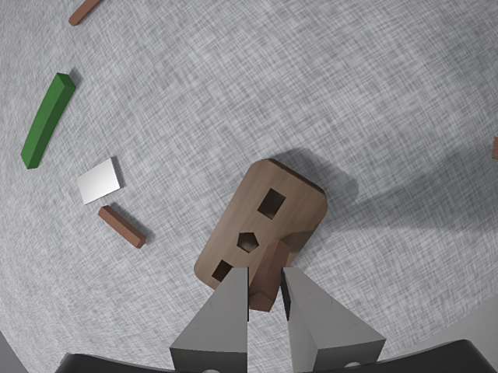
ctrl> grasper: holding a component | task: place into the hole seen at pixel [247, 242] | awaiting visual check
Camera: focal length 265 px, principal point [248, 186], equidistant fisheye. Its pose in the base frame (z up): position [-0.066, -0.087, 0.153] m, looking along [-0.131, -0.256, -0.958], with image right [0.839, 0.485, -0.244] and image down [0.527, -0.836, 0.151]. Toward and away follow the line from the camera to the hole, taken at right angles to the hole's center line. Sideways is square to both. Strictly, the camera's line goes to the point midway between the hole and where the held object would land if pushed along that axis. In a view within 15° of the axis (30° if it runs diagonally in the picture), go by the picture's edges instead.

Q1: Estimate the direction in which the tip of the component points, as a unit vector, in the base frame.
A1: [-0.04, 0.11, -0.99]
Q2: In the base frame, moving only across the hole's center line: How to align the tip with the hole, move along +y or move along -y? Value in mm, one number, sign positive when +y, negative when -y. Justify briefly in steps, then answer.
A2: Move right ≈ -19.3 mm, along [1.00, 0.08, 0.00]
Move farther from the camera ≈ 8.5 mm, along [0.08, -1.00, 0.00]
y: -19.3 × 0.08 + 8.5 × -1.0 = -10.0 mm
So: -10.0
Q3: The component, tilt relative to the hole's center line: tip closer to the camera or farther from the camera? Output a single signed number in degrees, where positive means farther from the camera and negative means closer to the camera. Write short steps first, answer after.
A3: Tip at [279, 249]
50 mm back along its center line: [259, 302]
If it were straight, that would be at [262, 292]
The difference has a component of 10.7 px farther from the camera
At about 1.89 px/mm, that's 10.7 / 1.89 = 5.7 mm
Its tail end leans asin(5.7 / 50) = 7° that way, so its tip points closer to the camera
So: -7
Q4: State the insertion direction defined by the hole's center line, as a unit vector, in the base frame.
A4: [0.00, 0.00, -1.00]
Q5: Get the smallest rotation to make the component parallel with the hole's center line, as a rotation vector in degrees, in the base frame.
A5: [-6, -2, 0]
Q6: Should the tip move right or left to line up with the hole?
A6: Left
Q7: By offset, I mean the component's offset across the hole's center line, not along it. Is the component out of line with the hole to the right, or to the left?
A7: right
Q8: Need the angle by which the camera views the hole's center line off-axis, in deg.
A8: 25
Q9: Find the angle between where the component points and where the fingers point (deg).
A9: 16
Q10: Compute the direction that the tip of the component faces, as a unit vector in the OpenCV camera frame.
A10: [0.27, -0.26, 0.93]
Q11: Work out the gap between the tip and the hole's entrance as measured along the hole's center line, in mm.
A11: 5.7
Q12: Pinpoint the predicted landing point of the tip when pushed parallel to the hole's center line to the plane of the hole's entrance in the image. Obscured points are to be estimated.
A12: [280, 245]
